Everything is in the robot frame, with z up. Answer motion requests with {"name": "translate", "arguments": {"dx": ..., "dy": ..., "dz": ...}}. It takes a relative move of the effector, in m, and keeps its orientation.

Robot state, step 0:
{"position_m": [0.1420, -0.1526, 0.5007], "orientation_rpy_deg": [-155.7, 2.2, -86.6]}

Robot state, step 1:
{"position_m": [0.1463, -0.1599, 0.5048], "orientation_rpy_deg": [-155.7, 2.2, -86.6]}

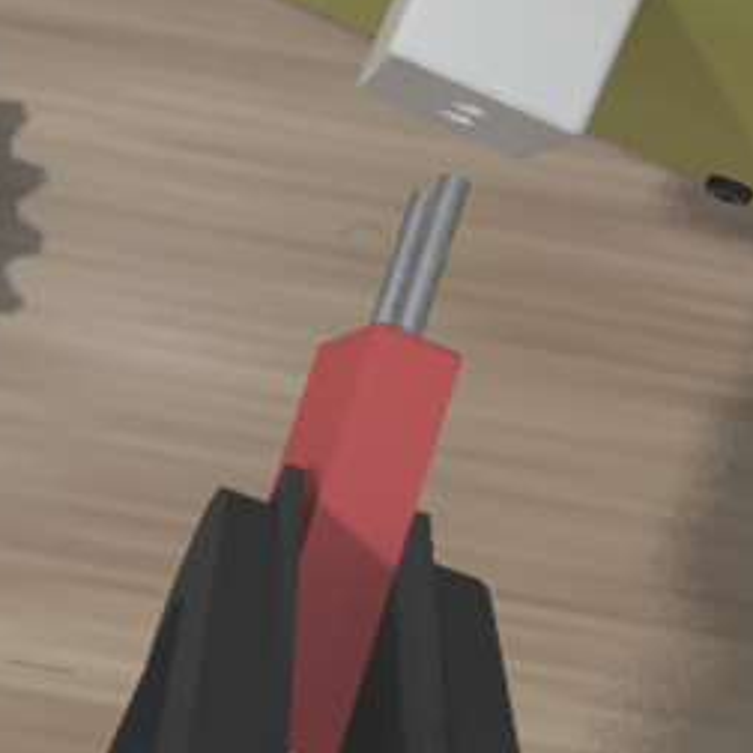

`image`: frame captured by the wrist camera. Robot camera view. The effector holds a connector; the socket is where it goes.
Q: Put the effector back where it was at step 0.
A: {"name": "translate", "arguments": {"dx": -0.0043, "dy": 0.0073, "dz": -0.0041}}

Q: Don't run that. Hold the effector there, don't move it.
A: {"name": "translate", "arguments": {"dx": 0.0000, "dy": 0.0000, "dz": 0.0000}}
